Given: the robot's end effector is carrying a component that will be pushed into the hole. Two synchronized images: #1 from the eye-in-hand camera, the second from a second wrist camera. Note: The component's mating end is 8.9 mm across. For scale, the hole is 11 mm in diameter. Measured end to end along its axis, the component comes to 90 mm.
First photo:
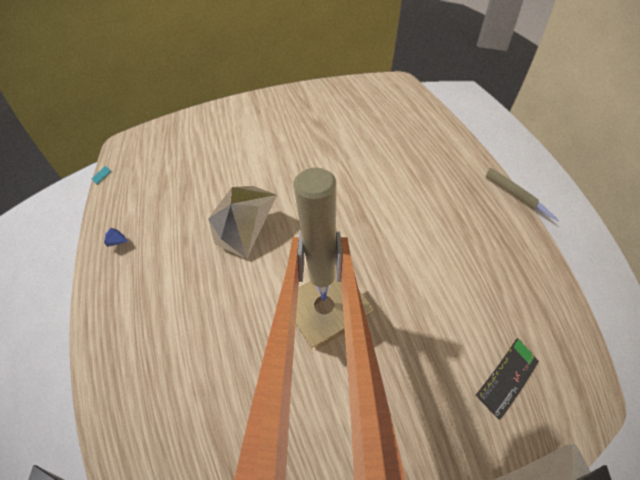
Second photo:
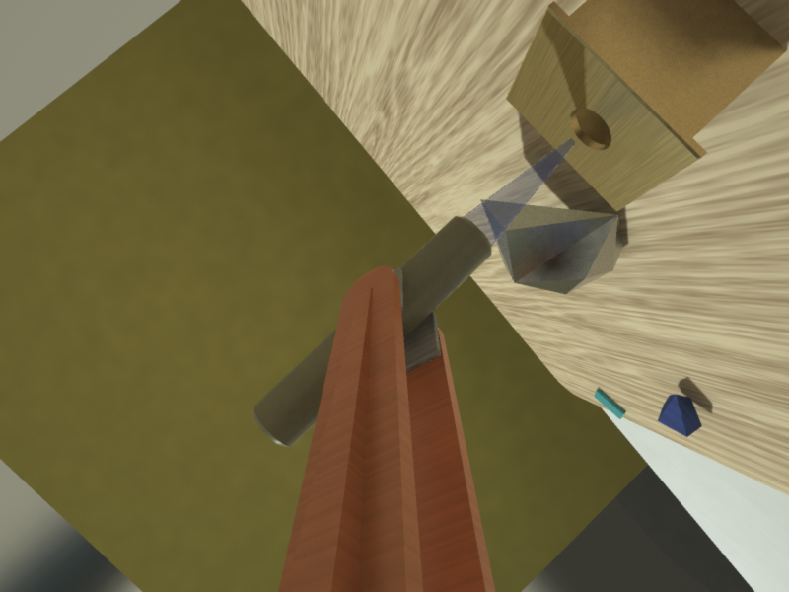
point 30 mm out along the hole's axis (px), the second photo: [490, 219]
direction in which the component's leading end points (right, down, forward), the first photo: [0.04, 0.53, 0.85]
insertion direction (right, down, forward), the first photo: [0.00, 0.52, 0.86]
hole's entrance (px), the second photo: [590, 129]
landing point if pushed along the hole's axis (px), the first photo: [324, 301]
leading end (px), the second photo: [571, 141]
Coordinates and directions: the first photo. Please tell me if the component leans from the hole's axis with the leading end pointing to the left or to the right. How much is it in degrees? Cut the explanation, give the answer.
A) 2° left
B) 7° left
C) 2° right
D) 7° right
C
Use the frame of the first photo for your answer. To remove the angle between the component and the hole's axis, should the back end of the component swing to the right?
yes
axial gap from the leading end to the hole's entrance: 4.0 mm
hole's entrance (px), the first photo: [324, 304]
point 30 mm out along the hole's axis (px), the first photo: [325, 284]
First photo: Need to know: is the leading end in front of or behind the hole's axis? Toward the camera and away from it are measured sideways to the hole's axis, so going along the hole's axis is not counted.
behind
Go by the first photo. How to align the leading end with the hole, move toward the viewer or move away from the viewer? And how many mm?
1.7 mm toward
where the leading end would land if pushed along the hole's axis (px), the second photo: [584, 129]
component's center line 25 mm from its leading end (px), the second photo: [490, 218]
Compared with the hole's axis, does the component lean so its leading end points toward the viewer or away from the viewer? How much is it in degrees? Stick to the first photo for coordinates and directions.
1° toward
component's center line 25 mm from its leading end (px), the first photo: [322, 280]
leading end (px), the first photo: [324, 299]
